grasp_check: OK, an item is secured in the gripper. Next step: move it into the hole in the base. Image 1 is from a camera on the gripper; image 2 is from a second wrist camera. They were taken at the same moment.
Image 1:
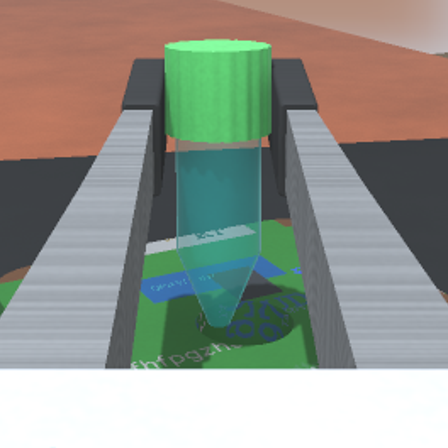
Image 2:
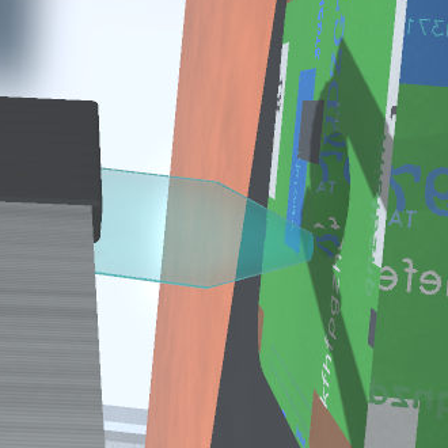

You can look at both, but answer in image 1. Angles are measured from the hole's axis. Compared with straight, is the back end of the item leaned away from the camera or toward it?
Away from the camera
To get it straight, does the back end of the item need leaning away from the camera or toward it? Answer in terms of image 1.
Toward the camera
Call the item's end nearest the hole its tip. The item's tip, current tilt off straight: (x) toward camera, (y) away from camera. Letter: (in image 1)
x
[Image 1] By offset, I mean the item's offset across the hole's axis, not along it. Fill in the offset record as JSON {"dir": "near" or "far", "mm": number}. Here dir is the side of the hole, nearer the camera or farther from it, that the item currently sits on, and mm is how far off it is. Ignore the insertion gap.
{"dir": "near", "mm": 6.3}
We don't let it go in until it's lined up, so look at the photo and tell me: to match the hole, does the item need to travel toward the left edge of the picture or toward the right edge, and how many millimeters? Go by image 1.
Toward the right edge, 4.6 mm
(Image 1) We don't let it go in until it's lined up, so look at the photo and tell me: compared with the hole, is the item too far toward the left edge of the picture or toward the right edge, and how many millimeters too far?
Toward the left edge, 4.6 mm
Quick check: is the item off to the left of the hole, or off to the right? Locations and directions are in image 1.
It's off to the left.
